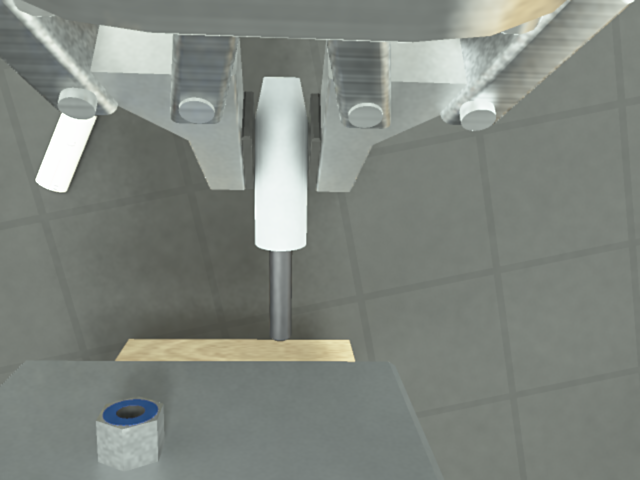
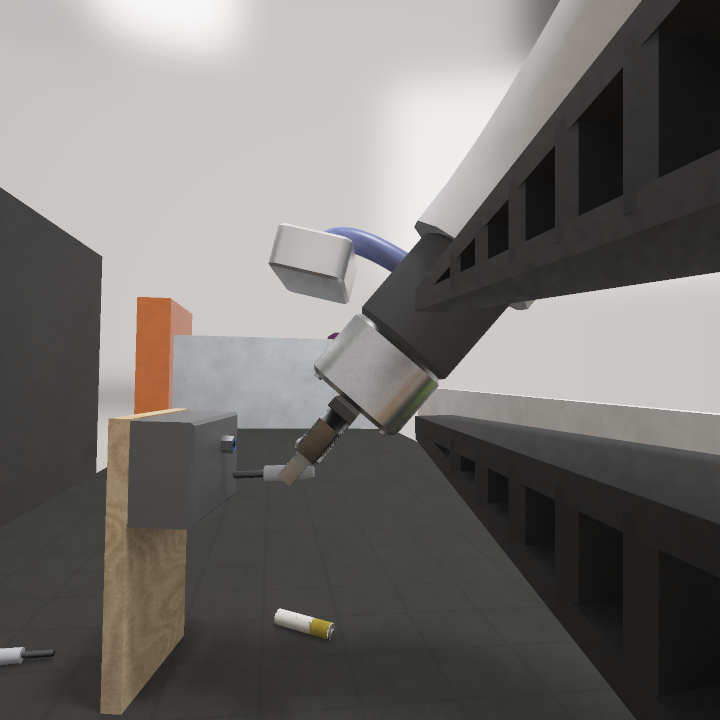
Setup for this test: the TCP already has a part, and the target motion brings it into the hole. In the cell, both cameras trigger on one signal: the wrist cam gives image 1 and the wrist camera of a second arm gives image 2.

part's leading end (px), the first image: (280, 338)
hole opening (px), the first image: (130, 412)
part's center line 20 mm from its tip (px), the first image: (280, 232)
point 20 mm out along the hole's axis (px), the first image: (125, 291)
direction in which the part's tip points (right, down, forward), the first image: [-0.02, 0.96, 0.29]
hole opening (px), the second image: (234, 444)
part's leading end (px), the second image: (233, 475)
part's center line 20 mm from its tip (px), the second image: (268, 473)
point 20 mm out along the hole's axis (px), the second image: (266, 445)
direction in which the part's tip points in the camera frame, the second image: [-1.00, 0.06, 0.06]
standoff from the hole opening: 7.1 mm
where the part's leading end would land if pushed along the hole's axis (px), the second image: (221, 474)
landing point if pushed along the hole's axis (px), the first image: (279, 374)
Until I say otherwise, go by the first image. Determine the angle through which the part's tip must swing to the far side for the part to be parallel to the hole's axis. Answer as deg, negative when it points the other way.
-4.1
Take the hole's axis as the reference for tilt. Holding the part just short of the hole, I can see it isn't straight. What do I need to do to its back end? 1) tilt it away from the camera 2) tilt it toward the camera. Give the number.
1
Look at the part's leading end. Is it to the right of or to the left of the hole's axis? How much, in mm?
25.1 mm right
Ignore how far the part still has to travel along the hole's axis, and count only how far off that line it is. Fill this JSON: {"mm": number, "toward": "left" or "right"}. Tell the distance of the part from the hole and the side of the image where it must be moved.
{"mm": 25.1, "toward": "left"}
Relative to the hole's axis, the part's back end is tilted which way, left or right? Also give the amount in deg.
1.0 degrees left
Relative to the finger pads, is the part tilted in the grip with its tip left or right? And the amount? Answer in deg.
0.5 degrees right
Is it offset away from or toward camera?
Away
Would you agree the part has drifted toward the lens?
No
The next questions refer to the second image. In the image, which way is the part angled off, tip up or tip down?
Tip down
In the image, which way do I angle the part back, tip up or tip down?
Tip up
